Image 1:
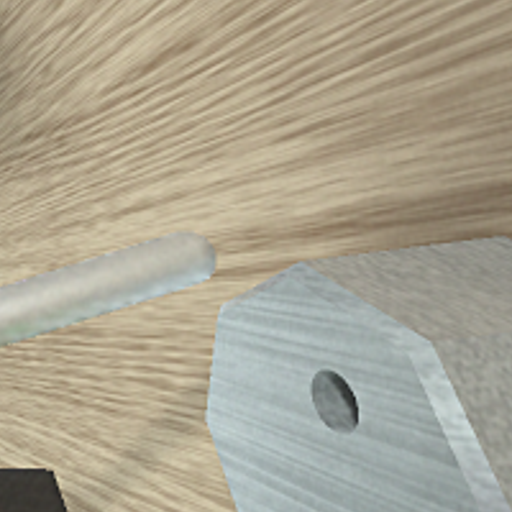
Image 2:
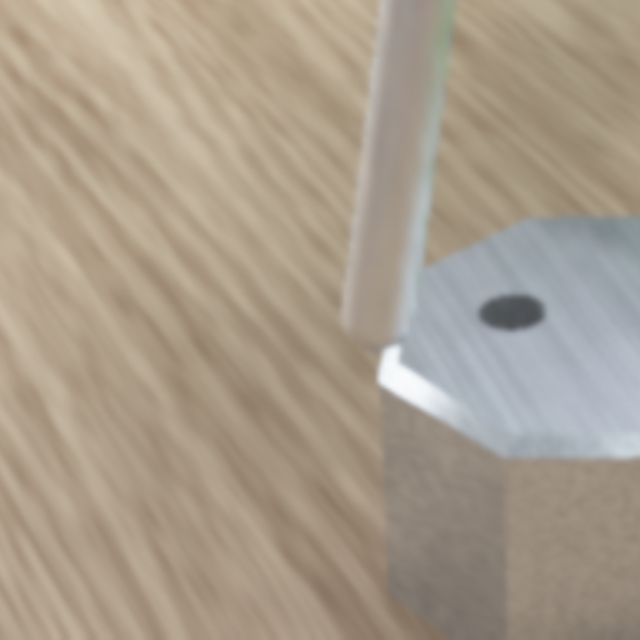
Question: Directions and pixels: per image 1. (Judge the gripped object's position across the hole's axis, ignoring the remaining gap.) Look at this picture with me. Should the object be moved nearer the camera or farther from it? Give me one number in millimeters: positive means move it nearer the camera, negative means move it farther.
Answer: +6.7 mm

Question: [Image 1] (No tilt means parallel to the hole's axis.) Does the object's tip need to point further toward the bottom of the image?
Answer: Yes

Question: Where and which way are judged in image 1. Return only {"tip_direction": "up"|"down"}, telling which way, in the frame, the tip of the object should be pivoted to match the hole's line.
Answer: {"tip_direction": "down"}

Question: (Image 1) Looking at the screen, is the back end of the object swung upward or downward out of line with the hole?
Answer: downward

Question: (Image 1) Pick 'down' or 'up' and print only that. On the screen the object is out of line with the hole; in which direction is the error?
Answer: up

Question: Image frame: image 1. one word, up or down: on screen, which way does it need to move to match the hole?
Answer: down
